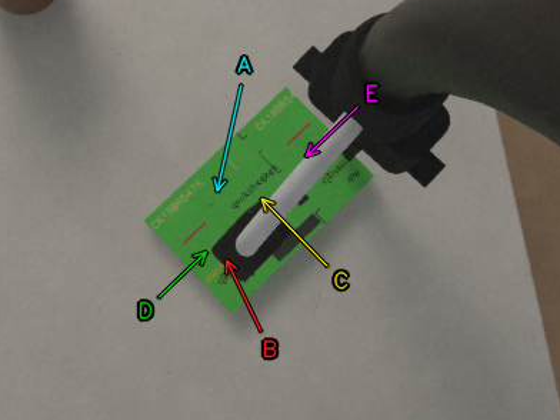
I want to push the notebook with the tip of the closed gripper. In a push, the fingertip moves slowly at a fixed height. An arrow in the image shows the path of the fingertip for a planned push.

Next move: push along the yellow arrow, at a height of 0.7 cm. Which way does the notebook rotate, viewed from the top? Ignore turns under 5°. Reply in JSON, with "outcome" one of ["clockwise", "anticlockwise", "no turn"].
{"outcome": "no turn"}
